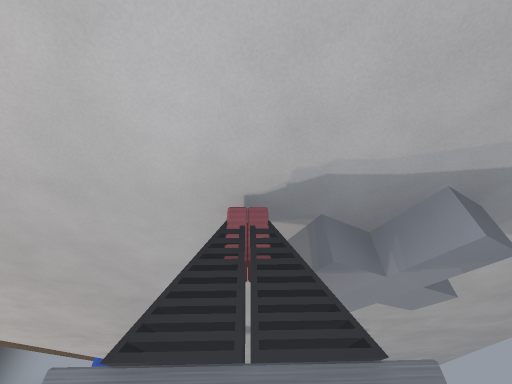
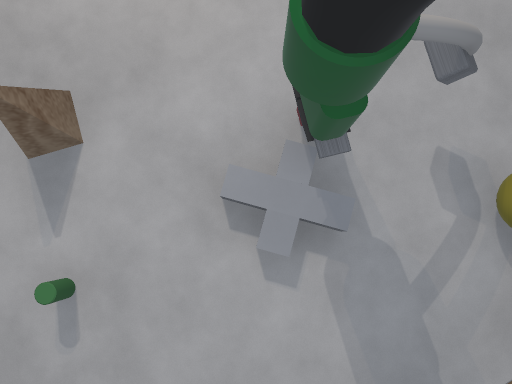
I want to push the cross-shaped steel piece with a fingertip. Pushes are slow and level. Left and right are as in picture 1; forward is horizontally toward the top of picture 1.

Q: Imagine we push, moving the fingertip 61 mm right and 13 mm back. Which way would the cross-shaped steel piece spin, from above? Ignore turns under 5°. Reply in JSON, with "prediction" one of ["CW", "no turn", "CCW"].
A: {"prediction": "CW"}

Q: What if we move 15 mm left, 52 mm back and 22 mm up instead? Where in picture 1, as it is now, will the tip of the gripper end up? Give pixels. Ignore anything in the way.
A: (222, 310)

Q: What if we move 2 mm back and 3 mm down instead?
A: (248, 218)

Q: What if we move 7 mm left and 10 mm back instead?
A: (233, 233)

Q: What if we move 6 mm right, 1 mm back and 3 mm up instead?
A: (261, 227)
